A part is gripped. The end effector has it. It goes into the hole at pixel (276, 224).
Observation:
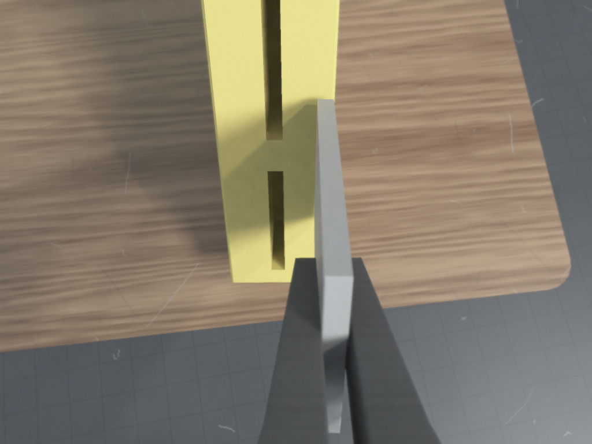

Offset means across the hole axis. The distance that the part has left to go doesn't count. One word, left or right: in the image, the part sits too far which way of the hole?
right

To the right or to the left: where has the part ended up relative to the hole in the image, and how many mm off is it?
To the right, 15.0 mm

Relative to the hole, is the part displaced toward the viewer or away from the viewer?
Toward the viewer

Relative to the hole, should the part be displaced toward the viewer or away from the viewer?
Away from the viewer

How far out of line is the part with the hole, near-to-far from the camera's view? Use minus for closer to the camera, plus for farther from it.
-25.1 mm

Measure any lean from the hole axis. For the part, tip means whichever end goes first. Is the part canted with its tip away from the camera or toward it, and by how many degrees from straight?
Tip away from the camera, 3°

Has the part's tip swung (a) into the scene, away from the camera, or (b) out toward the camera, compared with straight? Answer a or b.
a

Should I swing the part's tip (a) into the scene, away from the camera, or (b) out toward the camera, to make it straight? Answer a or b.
b

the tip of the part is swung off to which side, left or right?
right
